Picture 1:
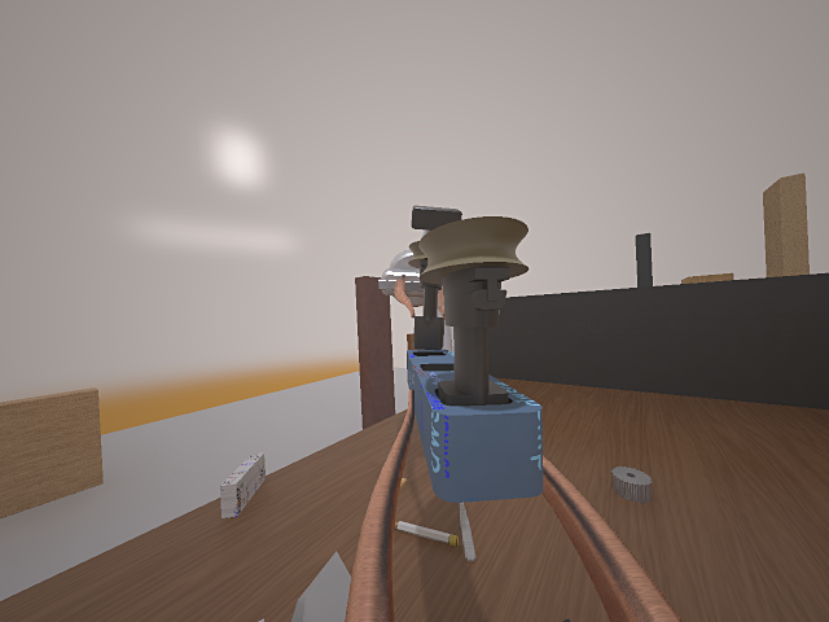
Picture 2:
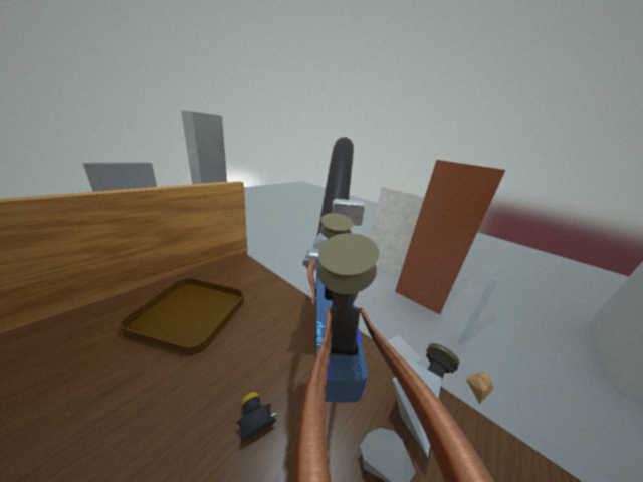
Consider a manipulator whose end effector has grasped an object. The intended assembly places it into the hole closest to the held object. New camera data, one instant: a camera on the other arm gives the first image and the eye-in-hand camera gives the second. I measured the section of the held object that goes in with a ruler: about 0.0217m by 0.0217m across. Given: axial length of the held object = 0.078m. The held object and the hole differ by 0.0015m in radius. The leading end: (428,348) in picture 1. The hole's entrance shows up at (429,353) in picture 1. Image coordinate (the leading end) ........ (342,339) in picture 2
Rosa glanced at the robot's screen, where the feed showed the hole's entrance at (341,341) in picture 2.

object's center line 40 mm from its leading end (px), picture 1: (430,297)
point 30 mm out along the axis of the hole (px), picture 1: (428,315)
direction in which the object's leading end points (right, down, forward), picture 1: [-0.04, 1.00, 0.01]
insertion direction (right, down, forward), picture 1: [0.01, 1.00, 0.00]
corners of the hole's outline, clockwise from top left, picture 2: (325,328), (354,329), (359,356), (326,355)
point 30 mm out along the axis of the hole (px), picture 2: (345,312)
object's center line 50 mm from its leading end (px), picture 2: (346,286)
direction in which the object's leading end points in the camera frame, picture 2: [-0.02, 0.90, 0.44]
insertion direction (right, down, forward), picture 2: [-0.07, 0.89, 0.45]
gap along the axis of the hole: 4.3 mm
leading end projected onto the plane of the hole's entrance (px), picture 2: (341,342)
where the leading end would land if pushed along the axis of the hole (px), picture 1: (428,353)
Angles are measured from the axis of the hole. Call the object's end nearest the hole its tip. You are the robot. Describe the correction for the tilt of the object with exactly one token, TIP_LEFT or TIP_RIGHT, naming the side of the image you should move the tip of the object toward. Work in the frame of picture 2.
TIP_LEFT
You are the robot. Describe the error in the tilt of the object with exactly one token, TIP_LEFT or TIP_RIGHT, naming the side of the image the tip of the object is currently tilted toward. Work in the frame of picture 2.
TIP_RIGHT
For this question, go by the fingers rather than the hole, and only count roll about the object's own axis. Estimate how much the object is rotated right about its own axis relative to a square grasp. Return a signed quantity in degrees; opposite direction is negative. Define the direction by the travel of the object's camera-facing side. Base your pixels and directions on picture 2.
-16
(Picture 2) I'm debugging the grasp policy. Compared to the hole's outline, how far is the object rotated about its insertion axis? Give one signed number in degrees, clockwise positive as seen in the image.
16°
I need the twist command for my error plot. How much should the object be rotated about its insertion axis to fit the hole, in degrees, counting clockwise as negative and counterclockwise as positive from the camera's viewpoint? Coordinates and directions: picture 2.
16°
